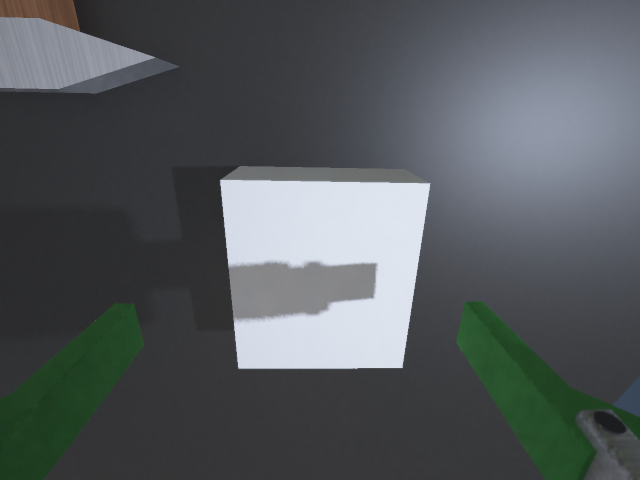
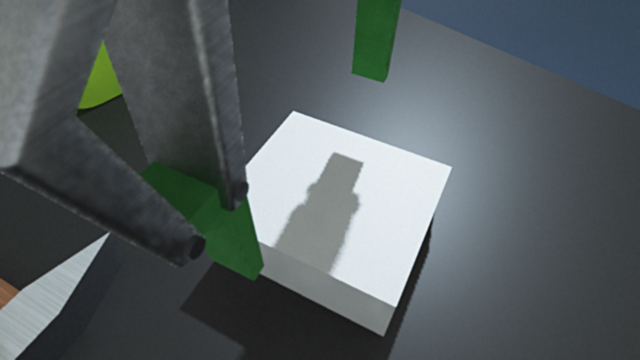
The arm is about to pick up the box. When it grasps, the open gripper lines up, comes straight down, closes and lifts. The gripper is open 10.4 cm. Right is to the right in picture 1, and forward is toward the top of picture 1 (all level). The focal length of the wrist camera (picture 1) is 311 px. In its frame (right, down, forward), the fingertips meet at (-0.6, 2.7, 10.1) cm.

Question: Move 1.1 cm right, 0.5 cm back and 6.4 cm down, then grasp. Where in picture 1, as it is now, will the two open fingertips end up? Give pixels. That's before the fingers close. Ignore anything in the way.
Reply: (227, 256) and (425, 256)

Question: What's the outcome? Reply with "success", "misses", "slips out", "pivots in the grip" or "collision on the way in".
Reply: success

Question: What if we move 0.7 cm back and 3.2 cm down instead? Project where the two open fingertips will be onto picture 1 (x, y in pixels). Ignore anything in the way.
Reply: (182, 292) and (424, 291)

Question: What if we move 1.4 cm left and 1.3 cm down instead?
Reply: (119, 302) and (407, 301)

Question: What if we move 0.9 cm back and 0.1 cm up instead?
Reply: (144, 350) and (456, 347)

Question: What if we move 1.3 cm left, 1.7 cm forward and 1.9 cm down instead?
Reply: (118, 252) and (409, 251)
